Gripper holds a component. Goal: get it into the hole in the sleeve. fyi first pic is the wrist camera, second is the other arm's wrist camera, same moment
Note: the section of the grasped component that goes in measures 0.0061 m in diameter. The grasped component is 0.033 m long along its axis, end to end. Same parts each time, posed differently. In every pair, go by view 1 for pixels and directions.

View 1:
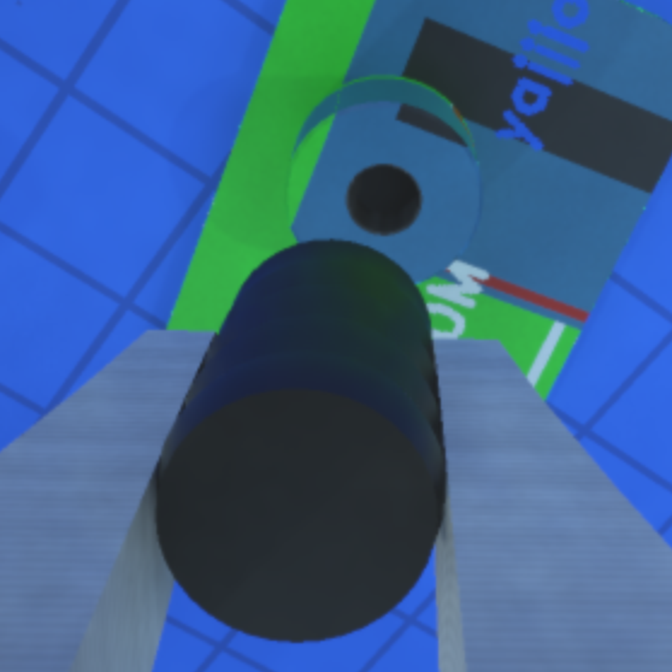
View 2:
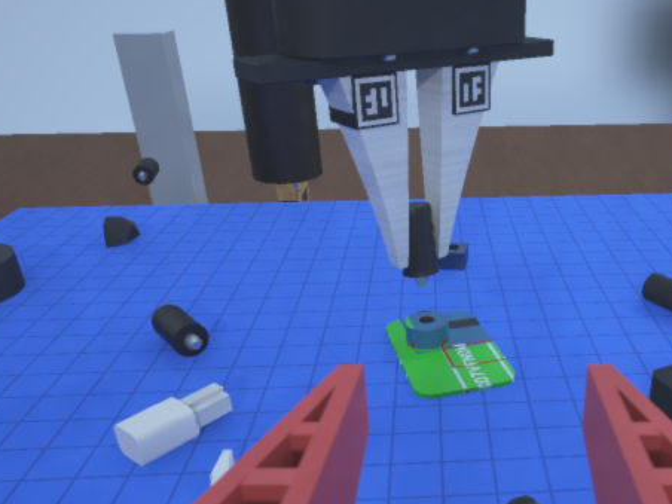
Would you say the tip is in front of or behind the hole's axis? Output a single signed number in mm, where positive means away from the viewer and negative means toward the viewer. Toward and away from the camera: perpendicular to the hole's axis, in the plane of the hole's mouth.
3.4

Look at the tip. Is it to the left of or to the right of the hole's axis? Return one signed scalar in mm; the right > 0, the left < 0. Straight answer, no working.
-3.5

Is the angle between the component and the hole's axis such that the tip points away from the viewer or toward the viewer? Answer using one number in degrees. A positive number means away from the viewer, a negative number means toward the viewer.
8
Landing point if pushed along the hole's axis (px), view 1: [344, 231]
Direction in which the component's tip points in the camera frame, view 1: [-0.06, -0.25, 0.97]

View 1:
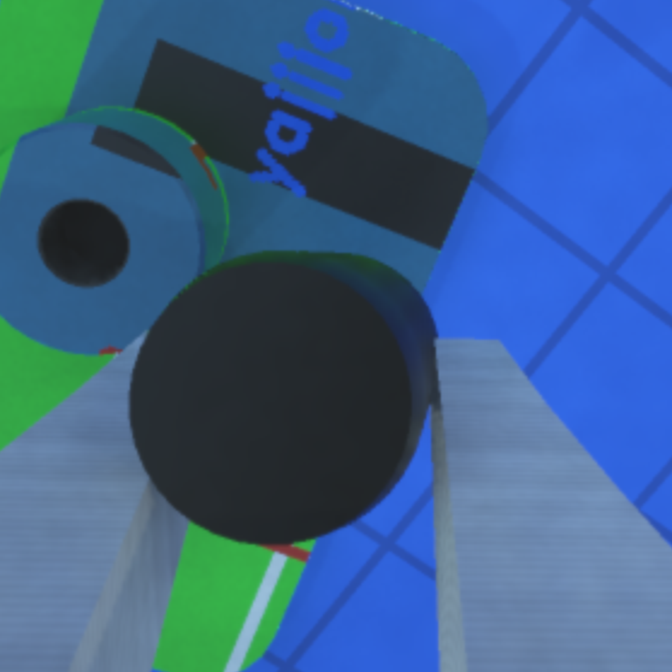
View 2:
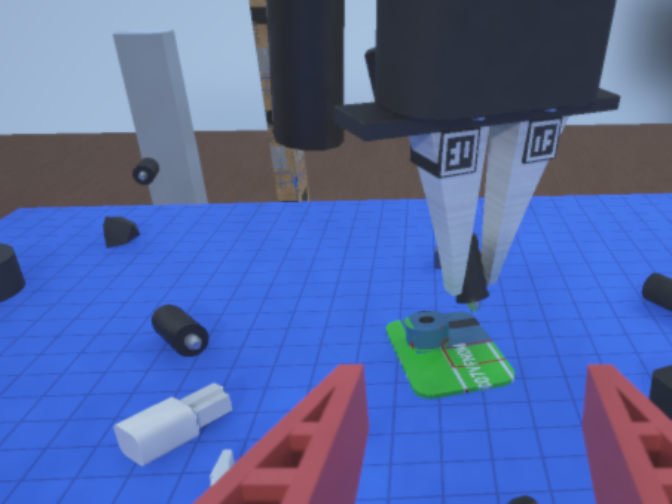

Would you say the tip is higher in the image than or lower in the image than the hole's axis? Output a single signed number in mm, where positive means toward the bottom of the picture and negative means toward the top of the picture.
8.5

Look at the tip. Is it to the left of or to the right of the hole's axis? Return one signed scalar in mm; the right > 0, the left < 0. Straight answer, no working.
20.3

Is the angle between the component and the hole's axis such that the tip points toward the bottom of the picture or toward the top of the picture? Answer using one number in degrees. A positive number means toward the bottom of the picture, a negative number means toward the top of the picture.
15
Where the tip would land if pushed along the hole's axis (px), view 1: [347, 343]
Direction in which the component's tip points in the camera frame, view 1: [0.01, 0.00, 1.00]
